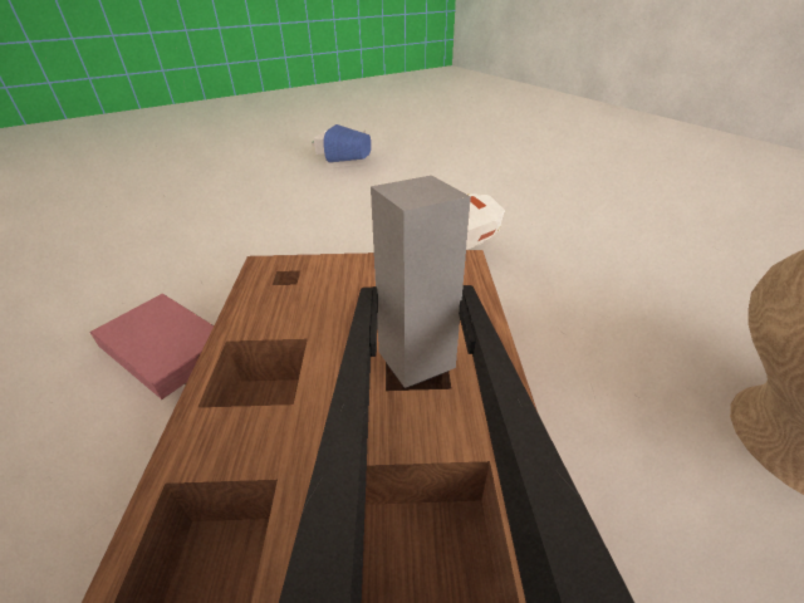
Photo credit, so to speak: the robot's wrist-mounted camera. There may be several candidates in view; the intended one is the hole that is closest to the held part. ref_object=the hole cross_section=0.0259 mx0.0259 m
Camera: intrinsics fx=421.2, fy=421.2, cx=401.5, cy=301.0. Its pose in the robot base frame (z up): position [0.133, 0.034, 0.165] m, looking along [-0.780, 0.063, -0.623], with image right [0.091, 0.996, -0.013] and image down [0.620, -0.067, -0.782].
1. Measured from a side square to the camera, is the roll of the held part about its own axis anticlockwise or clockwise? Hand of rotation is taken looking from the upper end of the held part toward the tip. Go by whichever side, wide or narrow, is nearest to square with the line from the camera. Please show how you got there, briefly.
Across its tip, its midline runs from (391,369) to (440,350)
Square to the camera, that would run from (388,359) to (444,360)
So it's rolled about 30° anticlockwise
=> Anticlockwise
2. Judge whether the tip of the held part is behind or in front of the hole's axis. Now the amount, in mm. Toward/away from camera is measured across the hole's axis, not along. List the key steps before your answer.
Tip at (416,359), hole at (416,365)
Gap along the axis ≈ 1.2 mm
Pushed straight in, it lands at (416,361)
Its miss has a component of 3.6 px away from the viewer
Scale that way ≈ 1.77 px/mm
Offset = 3.6 / 1.77 = 2.0 mm
=> 2.0 mm behind
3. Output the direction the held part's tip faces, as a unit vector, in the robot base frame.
[0.07, -0.01, -1.00]
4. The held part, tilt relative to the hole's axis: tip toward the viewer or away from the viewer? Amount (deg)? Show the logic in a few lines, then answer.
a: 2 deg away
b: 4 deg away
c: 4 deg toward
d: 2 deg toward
Tip at (416,359)
50 mm back along its center line: (418,253)
If it were straight, that would be at (417,258)
The difference has a component of 5.2 px away from the viewer
At about 1.55 px/mm, that's 5.2 / 1.55 = 3.4 mm
Its upper end leans asin(3.4 / 50) = 4° that way, so its tip points toward the viewer
=> c
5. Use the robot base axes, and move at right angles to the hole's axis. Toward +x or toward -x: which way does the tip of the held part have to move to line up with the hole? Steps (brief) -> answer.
Move to the right ≈ 0.2 mm, along [0.13, 0.99, 0.00]
Move away from the viewer ≈ -2.1 mm, along [-0.99, 0.13, 0.00]
x: 0.2 × 0.13 + -2.1 × -0.99 = 2.1 mm
=> +x
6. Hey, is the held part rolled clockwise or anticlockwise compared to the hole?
Anticlockwise
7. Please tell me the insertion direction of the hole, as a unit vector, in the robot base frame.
[0.00, 0.00, -1.00]
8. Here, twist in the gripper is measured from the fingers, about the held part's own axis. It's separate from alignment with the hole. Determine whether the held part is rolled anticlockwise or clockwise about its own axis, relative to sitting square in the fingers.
Anticlockwise
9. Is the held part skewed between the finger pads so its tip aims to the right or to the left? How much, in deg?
0 deg
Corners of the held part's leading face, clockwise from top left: (378,352), (426,335), (455,367), (404,387)
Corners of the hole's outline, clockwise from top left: (385,344), (444,342), (451,389), (385,391)
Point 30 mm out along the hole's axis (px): (417,310)
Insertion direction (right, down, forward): [0.01, 0.78, 0.62]
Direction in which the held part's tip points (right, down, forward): [0.01, 0.82, 0.57]
